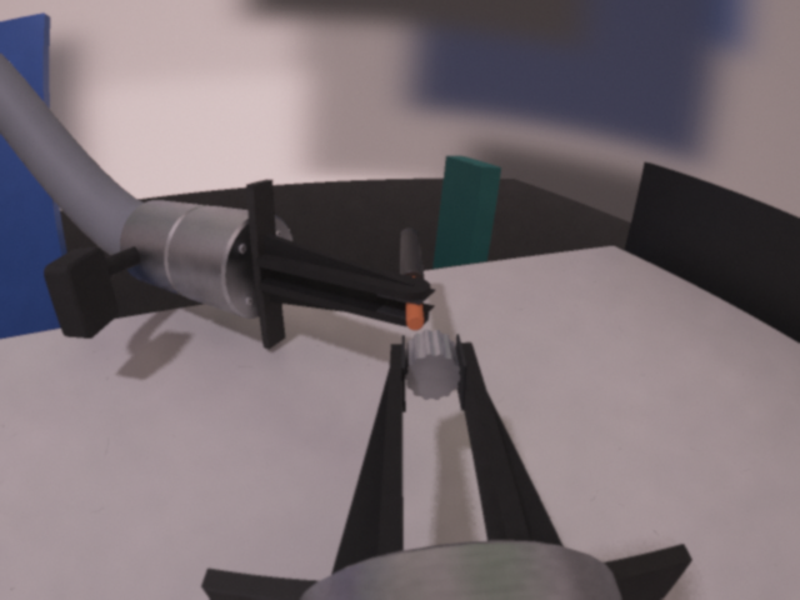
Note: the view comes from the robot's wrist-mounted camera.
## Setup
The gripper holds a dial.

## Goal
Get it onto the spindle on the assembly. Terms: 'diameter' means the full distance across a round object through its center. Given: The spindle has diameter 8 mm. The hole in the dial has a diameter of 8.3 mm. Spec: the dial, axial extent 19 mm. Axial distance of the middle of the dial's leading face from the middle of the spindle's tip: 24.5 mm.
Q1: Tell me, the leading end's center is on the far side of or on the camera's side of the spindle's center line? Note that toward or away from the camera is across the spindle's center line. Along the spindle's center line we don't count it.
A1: far side
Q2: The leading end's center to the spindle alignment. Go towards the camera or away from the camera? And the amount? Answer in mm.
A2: towards, 1.1 mm
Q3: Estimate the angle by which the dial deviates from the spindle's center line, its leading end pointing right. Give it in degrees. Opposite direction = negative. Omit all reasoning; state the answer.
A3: 0
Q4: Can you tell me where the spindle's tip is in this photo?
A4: (415, 323)
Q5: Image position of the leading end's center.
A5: (430, 351)
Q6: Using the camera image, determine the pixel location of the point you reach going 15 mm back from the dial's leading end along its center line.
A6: (432, 371)
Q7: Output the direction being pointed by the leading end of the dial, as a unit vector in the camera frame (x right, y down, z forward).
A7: [0.00, -0.40, 0.92]
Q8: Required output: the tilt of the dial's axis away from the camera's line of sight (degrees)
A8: 31°
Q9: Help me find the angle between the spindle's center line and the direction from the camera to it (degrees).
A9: 27°
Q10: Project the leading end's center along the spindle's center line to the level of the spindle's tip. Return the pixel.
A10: (427, 324)
